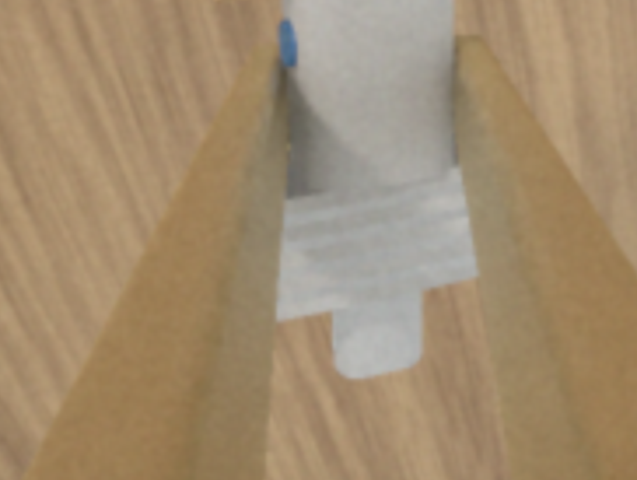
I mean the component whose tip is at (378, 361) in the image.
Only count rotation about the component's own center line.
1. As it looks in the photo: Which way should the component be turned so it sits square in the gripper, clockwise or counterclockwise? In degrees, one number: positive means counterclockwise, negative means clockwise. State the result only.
-19
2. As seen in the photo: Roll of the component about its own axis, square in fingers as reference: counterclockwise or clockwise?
Counterclockwise
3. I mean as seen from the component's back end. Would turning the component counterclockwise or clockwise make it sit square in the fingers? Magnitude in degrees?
19° clockwise
